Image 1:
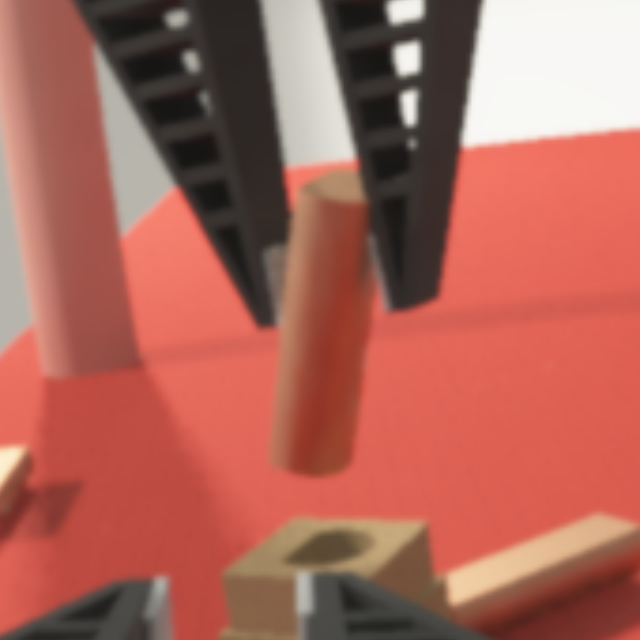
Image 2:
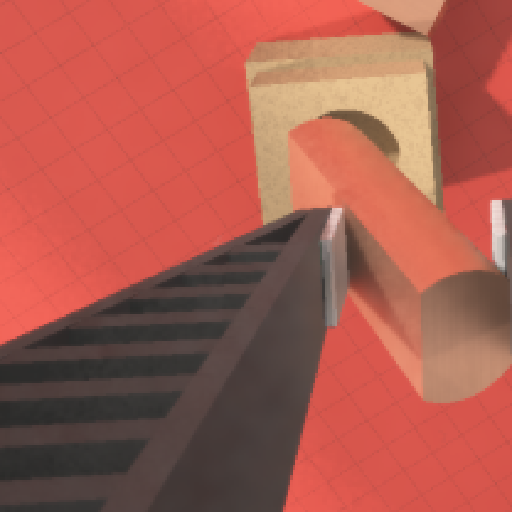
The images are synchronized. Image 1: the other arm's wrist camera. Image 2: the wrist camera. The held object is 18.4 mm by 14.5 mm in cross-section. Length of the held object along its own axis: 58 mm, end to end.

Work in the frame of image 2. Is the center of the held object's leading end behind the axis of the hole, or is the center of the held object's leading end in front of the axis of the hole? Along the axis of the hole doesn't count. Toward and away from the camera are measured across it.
In front
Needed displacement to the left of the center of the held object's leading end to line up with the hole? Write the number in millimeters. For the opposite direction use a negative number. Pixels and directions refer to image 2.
-4.3
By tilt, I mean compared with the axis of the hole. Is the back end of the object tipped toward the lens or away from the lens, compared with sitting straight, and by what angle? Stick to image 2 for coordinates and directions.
Away from the lens, 4°
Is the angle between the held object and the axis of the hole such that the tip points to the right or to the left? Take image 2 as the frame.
Left
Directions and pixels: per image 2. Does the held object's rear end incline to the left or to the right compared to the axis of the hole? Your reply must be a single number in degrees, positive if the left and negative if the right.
-20
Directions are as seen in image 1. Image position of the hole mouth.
(326,547)
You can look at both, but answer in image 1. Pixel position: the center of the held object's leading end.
(308,453)
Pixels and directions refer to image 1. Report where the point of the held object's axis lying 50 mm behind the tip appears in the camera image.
(335,224)
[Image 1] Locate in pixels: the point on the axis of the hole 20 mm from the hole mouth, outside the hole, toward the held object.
(312,453)
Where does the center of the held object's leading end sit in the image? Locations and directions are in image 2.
(321,169)
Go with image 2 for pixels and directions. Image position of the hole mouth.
(346,163)
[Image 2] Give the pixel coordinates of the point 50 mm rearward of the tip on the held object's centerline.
(435,306)
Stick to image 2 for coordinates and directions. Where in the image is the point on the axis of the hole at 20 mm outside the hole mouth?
(343,196)
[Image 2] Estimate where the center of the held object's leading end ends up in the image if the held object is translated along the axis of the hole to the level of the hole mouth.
(325,140)
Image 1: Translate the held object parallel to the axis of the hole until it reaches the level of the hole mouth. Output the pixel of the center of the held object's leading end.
(321,538)
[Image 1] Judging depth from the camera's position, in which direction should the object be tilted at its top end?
Away from the camera's position
